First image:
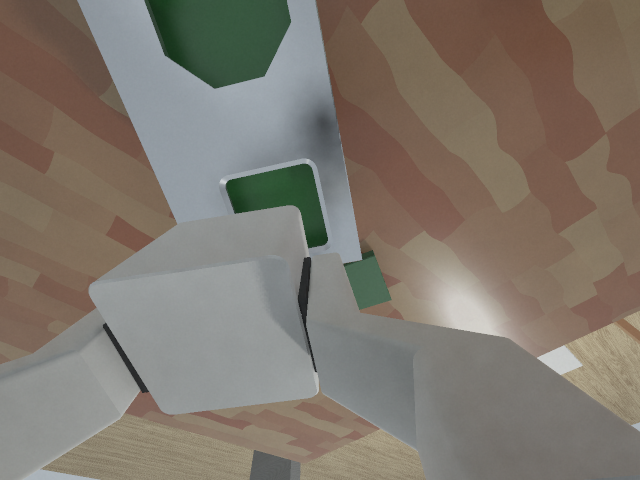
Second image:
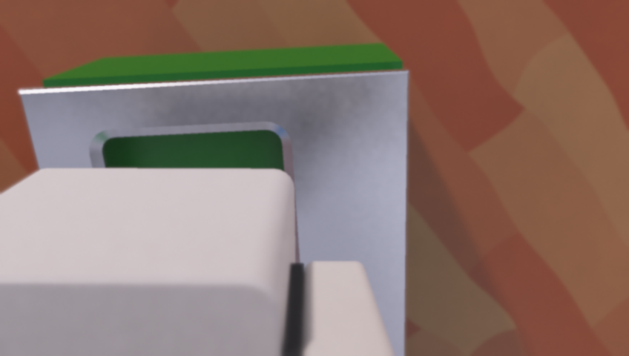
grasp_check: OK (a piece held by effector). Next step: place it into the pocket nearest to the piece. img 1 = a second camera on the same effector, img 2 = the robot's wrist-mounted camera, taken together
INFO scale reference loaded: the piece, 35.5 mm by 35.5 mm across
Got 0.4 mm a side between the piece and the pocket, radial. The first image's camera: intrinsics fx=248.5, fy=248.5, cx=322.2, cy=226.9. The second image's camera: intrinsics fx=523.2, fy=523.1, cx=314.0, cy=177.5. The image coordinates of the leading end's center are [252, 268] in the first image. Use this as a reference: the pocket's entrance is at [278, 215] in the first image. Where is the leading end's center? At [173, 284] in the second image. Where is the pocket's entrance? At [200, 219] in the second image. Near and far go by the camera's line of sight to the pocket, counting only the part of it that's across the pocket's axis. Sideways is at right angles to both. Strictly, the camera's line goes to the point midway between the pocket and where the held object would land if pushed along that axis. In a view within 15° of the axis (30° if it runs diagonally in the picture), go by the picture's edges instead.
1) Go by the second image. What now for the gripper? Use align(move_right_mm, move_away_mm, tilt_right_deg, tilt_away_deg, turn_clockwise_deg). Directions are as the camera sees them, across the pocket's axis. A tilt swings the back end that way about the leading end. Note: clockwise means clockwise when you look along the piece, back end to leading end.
align(-0.6, 6.4, 1, 1, -3)
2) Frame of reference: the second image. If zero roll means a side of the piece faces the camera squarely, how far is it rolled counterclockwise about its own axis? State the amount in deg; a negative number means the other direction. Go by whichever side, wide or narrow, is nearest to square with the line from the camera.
28.1
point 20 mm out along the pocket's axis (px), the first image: [268, 233]
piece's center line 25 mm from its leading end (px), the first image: [222, 332]
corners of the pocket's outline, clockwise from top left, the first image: [221, 181], [310, 162], [329, 245], [250, 261]
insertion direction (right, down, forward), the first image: [0.00, -0.35, 0.94]
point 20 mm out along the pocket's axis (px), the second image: [176, 268]
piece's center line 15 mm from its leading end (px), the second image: [139, 350]
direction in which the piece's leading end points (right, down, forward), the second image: [0.01, -0.33, 0.94]
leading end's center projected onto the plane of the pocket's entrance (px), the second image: [214, 194]
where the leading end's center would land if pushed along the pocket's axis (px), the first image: [273, 228]
